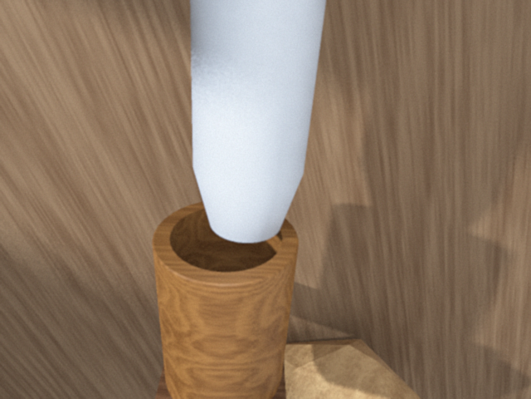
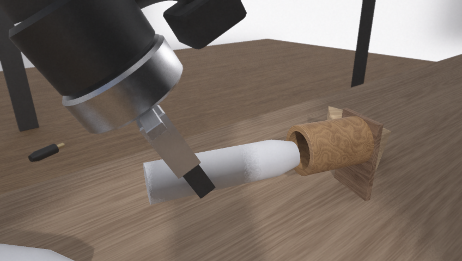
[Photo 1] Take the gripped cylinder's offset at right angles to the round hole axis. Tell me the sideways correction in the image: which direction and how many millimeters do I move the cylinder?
Left, 5.5 mm
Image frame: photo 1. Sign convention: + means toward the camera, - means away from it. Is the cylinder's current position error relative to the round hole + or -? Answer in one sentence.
The error is -.
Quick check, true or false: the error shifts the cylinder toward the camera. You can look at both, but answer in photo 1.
False
